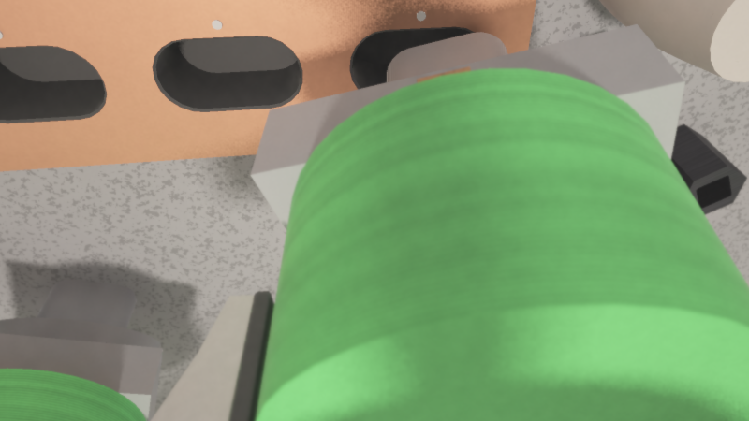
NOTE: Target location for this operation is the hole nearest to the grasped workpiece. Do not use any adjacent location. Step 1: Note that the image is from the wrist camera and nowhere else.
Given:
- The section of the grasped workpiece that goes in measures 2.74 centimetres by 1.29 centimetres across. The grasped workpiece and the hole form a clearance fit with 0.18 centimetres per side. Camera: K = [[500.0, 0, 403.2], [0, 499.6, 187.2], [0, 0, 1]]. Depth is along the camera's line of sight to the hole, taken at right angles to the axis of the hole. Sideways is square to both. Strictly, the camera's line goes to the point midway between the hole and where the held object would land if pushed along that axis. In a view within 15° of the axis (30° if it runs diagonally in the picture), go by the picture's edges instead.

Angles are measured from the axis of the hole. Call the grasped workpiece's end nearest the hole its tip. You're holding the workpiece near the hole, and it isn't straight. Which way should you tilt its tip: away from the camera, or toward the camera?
away

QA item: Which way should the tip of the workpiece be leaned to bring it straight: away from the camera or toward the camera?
The tip should be leaned 4.2° away from the camera.

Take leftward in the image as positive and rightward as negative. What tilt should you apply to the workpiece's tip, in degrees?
6.5°

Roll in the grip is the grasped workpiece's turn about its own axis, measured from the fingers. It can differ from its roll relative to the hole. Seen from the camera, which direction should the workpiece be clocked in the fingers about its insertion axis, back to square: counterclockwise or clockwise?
clockwise

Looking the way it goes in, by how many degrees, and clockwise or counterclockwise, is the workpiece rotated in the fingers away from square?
It's rotated 14.2° counterclockwise away from square.

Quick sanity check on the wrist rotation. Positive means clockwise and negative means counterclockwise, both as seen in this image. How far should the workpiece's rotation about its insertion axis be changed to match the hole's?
14.4°

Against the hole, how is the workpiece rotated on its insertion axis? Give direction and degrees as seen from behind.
Anticlockwise 14.4°

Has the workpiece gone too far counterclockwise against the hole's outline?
Yes

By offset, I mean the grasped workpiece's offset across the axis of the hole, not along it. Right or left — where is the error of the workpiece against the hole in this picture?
Right

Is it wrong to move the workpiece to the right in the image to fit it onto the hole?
Yes

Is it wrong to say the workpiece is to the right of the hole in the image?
No
